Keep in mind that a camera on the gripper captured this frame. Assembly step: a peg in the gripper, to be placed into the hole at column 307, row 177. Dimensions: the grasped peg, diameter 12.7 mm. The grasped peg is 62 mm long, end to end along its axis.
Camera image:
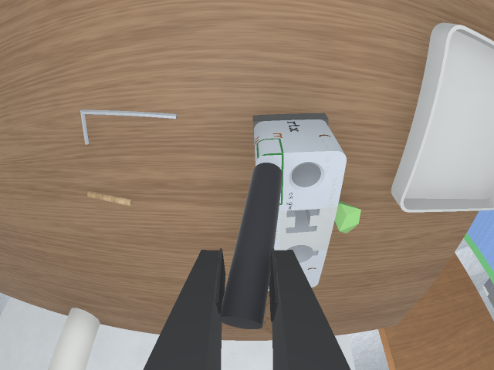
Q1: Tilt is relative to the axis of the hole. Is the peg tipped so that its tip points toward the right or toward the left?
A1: Its tip points toward the right.
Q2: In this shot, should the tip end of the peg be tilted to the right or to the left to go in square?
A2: It should be tilted to the left.
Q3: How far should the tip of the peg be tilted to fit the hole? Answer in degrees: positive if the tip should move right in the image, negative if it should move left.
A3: -11°
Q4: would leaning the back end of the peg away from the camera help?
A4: no
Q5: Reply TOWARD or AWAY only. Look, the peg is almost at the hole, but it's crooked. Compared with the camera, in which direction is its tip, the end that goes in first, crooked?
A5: TOWARD
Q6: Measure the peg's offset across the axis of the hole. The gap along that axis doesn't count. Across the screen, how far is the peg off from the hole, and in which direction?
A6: 16 mm to the left
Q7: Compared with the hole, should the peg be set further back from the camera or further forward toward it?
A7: Further back
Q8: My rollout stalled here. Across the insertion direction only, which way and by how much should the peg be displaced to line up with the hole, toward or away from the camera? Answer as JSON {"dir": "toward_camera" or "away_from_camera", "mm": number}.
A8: {"dir": "away_from_camera", "mm": 9}
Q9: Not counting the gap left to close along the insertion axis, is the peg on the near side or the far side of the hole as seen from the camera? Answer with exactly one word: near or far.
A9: near
